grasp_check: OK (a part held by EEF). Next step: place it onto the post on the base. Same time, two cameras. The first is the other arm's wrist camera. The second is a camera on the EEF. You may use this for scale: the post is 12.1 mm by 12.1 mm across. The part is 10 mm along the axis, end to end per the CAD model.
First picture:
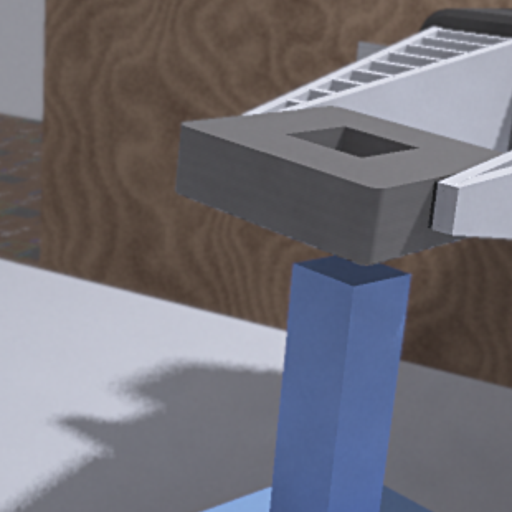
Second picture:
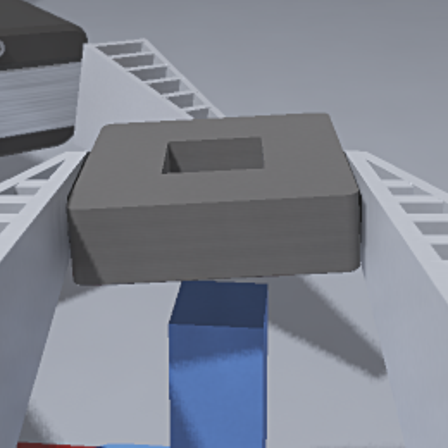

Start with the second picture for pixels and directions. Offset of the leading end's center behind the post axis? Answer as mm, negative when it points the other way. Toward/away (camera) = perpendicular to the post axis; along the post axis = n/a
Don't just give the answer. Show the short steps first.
The second picture: leading end at (218, 222), post at (220, 302)
The first picture: leading end at (342, 209), post at (351, 268)
Let g be the gap along the axis, d the offset away from the second picture's camera, and s the offset to the right in the second picture
s ≈ -0.3 mm
In the second picture it looks 10.5 mm out along the axis: 0.88 g + 0.47 d = 10.5
In the first picture it looks 8.1 mm out along the axis: 0.96 g - 0.23 d + 0.17 s = 8.1
Solving: g = 9.6 mm, d = 4.4 mm
Answer: 4.4
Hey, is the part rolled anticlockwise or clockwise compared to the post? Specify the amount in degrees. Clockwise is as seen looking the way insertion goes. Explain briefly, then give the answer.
Across its leading end, its midline runs from (92, 229) to (344, 215)
Matched to the post, that would run from (94, 224) to (345, 220)
So it's rolled about 5° anticlockwise
Answer: 5° anticlockwise
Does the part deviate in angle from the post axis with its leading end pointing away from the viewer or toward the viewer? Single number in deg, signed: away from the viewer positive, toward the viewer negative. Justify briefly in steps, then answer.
Leading end at (218, 222)
10 mm back along its center line: (213, 152)
If it were straight, that would be at (218, 152)
The difference has a component of 0.2 px away from the viewer
At about 2.45 px/mm, that's 0.2 / 2.45 = 0.1 mm
Its back end leans asin(0.1 / 10) = 1° that way, so its leading end points toward the viewer
Answer: -1
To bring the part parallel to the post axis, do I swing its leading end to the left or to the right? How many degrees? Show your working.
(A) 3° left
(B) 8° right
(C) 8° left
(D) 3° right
Leading end at (218, 222)
10 mm back along its center line: (213, 152)
If it were straight, that would be at (218, 152)
The difference has a component of 4.2 px to the left
At about 7.47 px/mm, that's 4.2 / 7.47 = 0.6 mm
Its back end leans asin(0.6 / 10) = 3° that way, so its leading end points to the right
Answer: A
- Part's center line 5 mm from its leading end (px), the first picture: (347, 174)
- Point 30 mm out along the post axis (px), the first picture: (375, 59)
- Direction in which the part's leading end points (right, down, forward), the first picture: [-0.11, 0.92, 0.37]
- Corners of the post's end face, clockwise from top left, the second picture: (181, 279), (268, 283), (263, 328), (168, 323)
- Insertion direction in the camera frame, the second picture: [0.00, 0.98, 0.20]
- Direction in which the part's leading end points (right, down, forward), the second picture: [0.06, 0.98, 0.19]
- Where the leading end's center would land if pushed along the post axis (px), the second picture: (218, 287)
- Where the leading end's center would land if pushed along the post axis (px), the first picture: (335, 274)
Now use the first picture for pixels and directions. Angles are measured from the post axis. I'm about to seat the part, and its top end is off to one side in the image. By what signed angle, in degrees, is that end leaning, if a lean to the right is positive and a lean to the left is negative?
2°
